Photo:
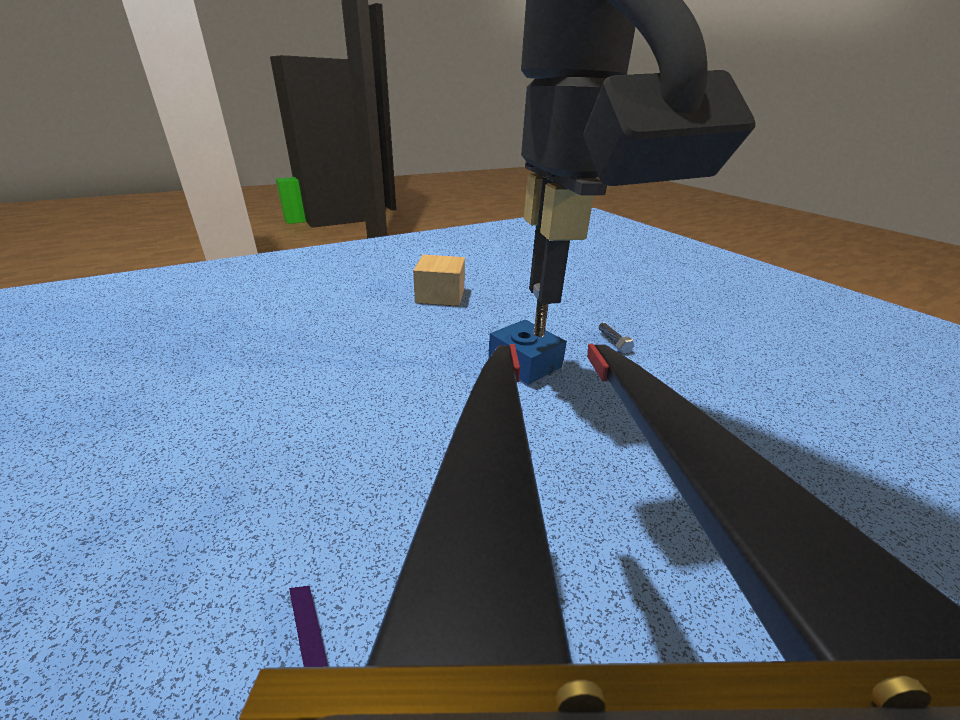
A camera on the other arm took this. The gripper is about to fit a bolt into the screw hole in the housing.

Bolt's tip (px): (538, 334)
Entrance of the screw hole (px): (524, 335)
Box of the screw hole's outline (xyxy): [517, 332, 530, 338]
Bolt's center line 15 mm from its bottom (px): (541, 315)
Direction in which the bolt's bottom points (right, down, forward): [-0.02, 0.80, 0.59]
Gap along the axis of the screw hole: 8.2 mm
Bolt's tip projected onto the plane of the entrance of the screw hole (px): (537, 344)
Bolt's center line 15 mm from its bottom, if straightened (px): (541, 314)
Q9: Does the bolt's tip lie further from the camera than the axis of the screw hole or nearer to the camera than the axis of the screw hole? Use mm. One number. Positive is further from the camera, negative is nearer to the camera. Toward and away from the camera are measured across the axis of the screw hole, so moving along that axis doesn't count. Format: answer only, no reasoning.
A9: -11.0
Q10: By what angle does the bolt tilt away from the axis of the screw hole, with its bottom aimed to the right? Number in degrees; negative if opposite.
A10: 0
